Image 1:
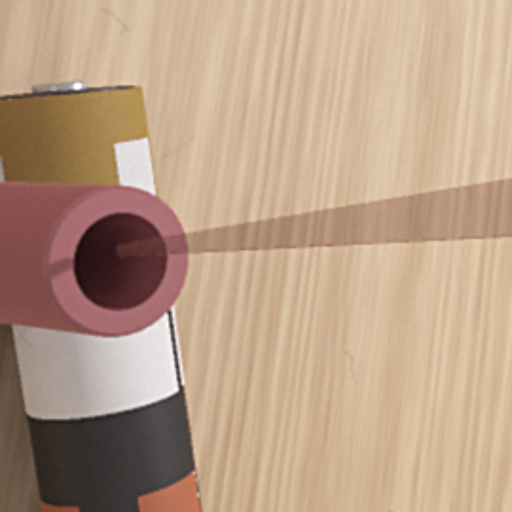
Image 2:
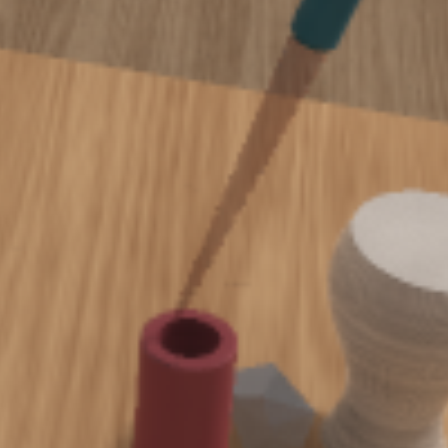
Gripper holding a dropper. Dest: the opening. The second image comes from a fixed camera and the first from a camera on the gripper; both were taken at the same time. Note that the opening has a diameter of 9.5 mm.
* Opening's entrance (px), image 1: [121, 261]
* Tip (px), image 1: [120, 250]
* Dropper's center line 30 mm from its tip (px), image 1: [413, 218]
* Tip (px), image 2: [176, 316]
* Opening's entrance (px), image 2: [189, 337]
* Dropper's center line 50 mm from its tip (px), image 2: [316, 29]
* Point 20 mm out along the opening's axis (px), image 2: [197, 230]
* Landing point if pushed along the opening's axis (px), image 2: [175, 332]
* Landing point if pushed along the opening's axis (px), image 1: [102, 248]
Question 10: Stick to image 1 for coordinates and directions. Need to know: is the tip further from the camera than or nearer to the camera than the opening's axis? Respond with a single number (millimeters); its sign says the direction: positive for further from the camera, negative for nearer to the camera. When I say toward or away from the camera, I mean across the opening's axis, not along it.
-2.1
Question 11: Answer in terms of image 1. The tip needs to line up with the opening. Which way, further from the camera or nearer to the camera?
Further
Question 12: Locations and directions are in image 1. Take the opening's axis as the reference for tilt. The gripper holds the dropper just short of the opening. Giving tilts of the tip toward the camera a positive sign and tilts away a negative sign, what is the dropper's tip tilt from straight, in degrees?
+19.9°
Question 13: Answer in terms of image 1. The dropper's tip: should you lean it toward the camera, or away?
away
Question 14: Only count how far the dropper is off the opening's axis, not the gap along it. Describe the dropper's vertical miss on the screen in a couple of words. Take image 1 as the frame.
Too far up
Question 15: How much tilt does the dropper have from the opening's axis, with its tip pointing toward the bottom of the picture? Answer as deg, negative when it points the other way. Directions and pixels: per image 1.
9.3
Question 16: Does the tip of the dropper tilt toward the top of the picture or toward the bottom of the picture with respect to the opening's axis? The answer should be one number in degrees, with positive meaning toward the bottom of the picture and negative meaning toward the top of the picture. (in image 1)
9.3
